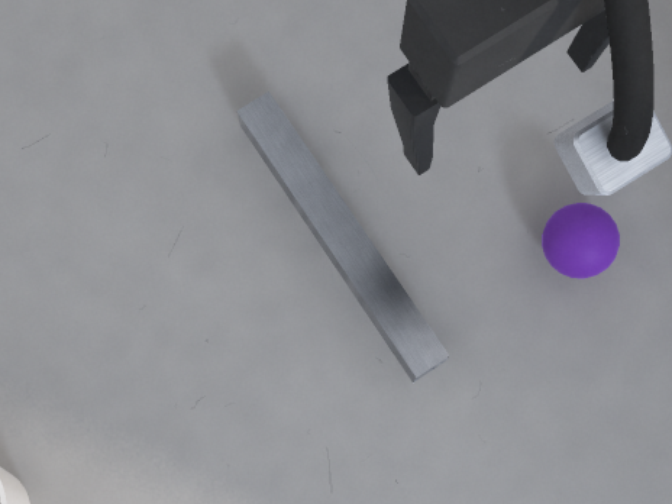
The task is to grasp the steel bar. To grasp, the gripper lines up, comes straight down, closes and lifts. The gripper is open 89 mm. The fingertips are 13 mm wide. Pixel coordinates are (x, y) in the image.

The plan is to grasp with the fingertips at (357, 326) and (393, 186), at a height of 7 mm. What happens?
It swings in the fingers, since they grip too far from its center of mass.
